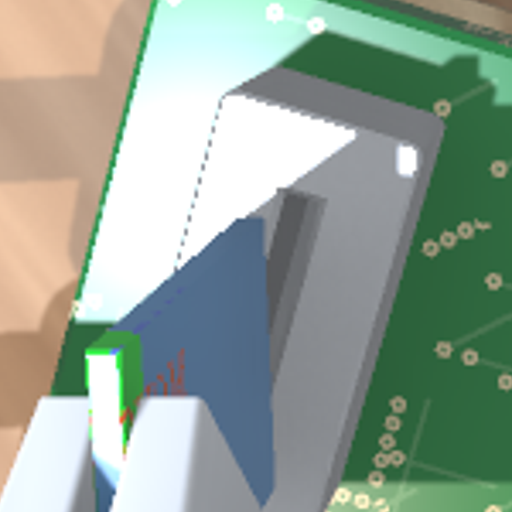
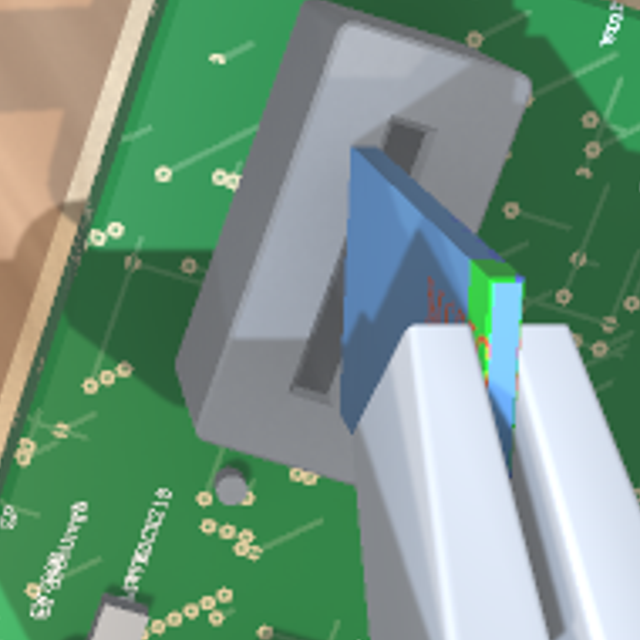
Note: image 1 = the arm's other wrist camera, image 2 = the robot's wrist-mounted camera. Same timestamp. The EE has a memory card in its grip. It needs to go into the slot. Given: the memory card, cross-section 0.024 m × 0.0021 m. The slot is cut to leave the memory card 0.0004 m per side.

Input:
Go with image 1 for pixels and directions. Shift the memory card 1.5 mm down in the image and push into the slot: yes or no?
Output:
No. That move goes the wrong way. Roll the memory card 17° clockwise, as seen from its back end. Move the memory card 1.5 mm up in the image. Then guide it straight in.

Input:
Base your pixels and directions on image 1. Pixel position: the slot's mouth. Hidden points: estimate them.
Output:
(262, 335)

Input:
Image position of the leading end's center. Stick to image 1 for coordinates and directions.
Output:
(257, 352)

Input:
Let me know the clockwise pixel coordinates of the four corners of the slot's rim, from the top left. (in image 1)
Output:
(283, 193), (318, 204), (242, 472), (208, 462)

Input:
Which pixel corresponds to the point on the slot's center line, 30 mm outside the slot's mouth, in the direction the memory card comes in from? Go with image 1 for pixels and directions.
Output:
(131, 498)

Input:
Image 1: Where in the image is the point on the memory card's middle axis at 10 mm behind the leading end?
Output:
(222, 398)

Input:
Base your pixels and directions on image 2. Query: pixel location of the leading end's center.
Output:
(356, 280)

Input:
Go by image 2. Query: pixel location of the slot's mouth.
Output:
(361, 263)

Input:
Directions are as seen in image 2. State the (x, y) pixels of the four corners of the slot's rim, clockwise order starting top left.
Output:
(395, 123), (428, 133), (329, 398), (297, 388)

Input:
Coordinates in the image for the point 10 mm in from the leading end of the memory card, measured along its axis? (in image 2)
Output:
(391, 326)

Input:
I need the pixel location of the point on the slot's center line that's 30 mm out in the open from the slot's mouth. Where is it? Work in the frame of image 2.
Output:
(491, 425)

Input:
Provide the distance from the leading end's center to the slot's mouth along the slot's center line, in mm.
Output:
0.2

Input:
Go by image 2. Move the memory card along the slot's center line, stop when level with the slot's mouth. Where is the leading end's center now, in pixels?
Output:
(356, 280)

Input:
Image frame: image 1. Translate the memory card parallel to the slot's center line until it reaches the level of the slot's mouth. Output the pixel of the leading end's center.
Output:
(258, 352)

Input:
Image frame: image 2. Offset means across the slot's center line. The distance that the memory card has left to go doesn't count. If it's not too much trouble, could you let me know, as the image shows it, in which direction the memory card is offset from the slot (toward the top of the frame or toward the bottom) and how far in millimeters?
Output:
Toward the bottom of the frame, 1.5 mm

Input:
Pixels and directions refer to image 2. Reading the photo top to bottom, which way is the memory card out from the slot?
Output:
Toward the bottom
